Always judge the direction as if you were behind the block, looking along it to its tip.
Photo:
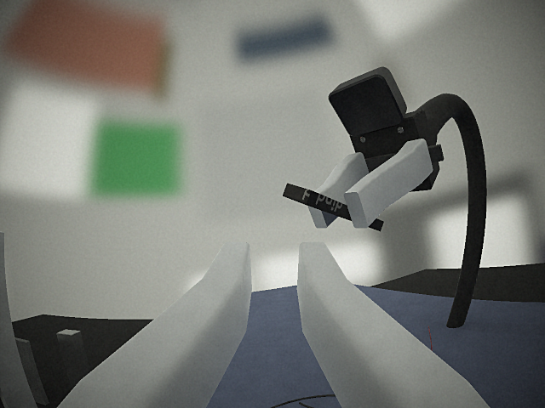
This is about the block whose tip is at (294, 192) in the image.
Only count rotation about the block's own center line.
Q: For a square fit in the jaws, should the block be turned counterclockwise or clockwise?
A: Clockwise
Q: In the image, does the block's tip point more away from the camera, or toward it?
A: Toward
